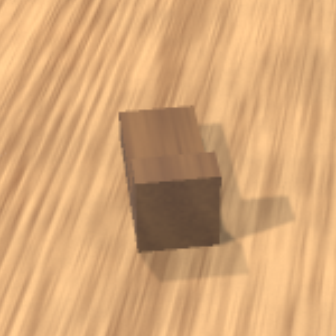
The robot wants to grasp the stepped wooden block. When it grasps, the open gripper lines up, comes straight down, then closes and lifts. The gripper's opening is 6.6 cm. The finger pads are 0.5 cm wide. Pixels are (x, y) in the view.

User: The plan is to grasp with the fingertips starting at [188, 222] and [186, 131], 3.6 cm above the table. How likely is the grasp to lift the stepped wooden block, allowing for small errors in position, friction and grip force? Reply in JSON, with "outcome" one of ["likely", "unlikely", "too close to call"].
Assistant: {"outcome": "likely"}
